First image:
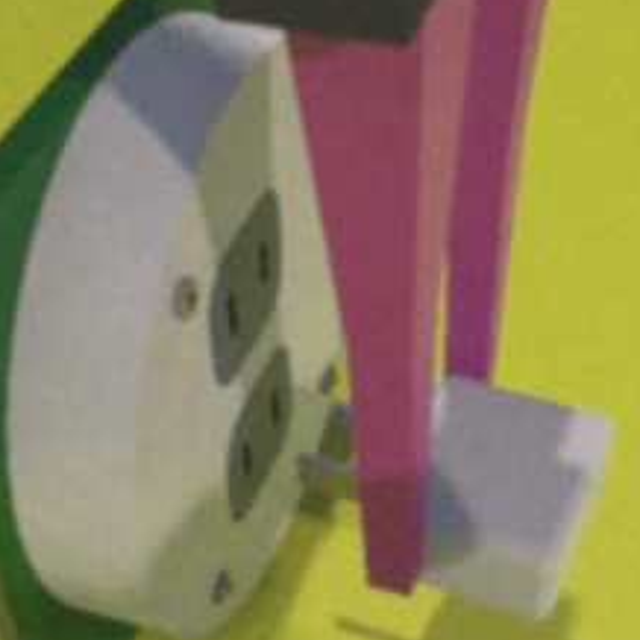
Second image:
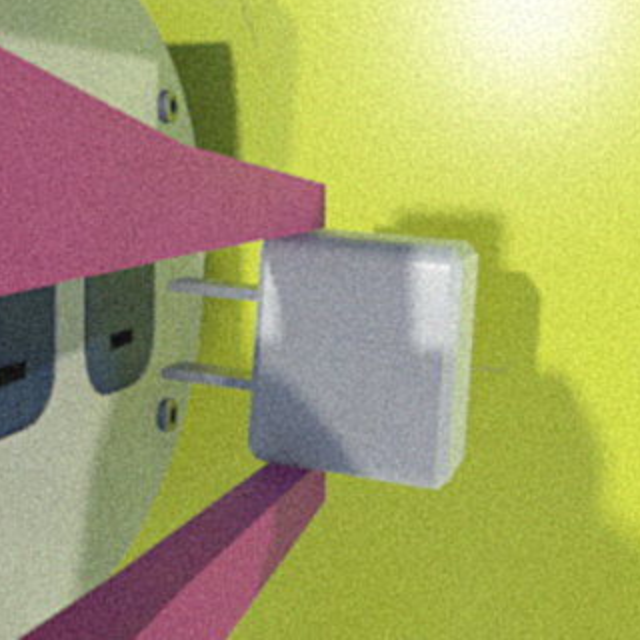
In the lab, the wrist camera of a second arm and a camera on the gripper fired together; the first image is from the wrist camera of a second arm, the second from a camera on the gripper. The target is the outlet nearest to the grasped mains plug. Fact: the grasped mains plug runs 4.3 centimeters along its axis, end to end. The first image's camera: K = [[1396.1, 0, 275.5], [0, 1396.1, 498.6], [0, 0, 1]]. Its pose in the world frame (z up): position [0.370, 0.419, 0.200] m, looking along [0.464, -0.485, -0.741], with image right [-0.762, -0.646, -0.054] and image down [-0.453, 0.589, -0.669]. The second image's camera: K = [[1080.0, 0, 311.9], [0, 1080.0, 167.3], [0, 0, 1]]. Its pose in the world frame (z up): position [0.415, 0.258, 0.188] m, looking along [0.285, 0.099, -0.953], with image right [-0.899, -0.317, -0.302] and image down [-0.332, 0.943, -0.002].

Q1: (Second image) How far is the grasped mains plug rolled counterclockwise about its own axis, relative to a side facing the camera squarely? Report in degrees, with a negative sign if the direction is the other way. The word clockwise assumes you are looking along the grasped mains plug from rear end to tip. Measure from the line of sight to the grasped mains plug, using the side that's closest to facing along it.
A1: +11
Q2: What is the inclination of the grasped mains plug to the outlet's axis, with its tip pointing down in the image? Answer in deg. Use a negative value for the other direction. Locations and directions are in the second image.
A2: -4
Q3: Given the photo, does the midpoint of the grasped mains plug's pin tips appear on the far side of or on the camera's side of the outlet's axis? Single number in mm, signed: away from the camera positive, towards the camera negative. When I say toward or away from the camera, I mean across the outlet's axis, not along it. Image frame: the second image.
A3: -4.2
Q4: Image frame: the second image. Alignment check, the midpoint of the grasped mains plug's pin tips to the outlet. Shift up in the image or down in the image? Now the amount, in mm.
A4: Up, 3.9 mm
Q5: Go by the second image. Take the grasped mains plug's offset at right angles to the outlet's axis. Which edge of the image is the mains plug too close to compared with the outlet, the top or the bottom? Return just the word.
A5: bottom
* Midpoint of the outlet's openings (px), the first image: (261, 433)
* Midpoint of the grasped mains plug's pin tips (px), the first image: (315, 441)
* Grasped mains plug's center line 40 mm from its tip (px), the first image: (560, 512)
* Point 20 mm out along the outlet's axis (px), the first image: (377, 460)
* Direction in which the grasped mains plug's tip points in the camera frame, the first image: [-0.91, -0.28, 0.32]
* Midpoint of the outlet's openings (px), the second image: (121, 297)
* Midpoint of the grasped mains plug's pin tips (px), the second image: (172, 326)
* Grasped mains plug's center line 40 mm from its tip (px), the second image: (439, 359)
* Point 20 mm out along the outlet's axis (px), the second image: (242, 302)
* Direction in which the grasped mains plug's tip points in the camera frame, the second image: [-0.95, -0.07, 0.30]
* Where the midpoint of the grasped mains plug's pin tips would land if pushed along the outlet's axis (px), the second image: (107, 323)
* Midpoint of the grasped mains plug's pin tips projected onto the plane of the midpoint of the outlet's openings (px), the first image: (252, 426)
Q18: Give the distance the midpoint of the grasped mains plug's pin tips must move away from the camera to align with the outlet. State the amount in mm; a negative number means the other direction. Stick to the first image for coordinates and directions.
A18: +5.7
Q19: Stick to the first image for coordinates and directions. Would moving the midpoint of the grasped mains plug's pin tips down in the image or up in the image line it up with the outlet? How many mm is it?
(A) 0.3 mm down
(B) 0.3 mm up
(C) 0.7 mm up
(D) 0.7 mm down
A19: D
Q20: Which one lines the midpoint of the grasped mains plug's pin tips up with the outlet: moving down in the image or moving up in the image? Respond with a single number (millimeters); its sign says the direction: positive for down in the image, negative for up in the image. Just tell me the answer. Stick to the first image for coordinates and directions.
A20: +0.7
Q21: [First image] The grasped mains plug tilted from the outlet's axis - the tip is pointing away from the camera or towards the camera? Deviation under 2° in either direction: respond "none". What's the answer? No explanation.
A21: Away
